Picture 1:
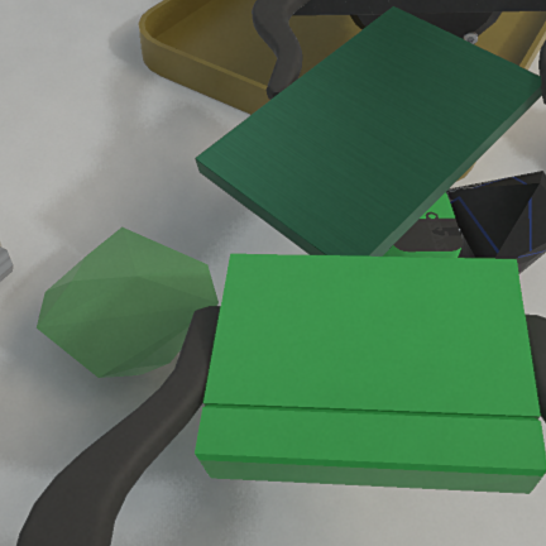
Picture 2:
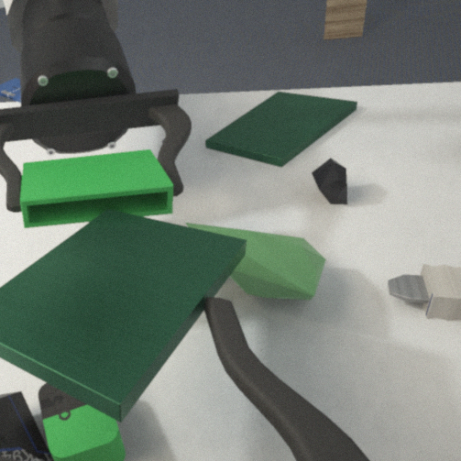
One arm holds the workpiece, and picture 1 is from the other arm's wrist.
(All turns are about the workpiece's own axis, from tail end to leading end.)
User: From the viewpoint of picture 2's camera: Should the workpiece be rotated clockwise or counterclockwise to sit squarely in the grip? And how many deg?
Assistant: Clockwise, 4°
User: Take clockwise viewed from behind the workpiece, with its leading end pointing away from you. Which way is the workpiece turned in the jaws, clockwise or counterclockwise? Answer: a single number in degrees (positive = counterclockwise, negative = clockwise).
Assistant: 4
